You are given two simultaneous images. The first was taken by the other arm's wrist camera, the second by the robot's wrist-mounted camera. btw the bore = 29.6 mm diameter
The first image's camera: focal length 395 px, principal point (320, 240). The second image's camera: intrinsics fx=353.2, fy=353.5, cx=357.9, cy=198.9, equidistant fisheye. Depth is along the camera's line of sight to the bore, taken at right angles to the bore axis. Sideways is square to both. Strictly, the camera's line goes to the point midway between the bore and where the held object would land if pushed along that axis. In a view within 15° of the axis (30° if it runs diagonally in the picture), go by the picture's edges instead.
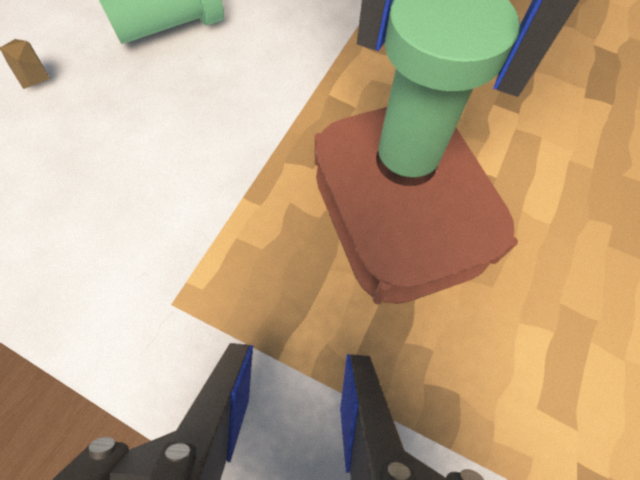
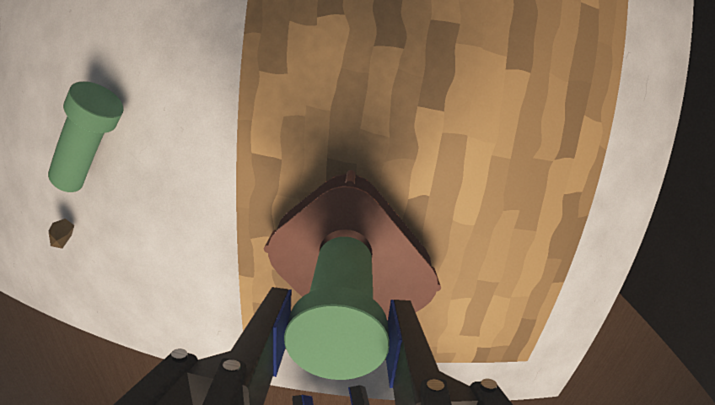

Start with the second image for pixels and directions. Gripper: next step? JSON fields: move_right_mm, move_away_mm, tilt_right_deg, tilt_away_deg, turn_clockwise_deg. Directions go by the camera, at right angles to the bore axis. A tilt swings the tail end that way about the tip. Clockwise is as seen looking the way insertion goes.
{"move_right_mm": 0.0, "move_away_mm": -0.3, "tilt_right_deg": 0, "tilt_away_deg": 0, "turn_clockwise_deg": 0}
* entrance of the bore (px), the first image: (406, 160)
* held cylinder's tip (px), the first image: (409, 150)
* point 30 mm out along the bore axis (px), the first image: (422, 115)
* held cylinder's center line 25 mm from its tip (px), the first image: (423, 111)
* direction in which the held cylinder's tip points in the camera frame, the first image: [-0.01, 0.43, 0.90]
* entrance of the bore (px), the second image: (345, 253)
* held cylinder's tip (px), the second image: (344, 260)
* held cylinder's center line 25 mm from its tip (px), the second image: (342, 286)
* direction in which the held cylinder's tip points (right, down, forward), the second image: [0.02, -0.34, 0.94]
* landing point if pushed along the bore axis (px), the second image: (345, 254)
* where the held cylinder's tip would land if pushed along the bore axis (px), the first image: (406, 160)
